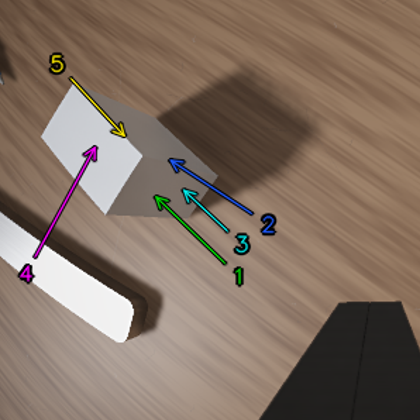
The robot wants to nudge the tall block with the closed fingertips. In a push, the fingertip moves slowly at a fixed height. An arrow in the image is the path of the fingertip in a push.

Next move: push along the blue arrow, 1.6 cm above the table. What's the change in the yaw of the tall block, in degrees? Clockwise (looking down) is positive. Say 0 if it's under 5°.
-10
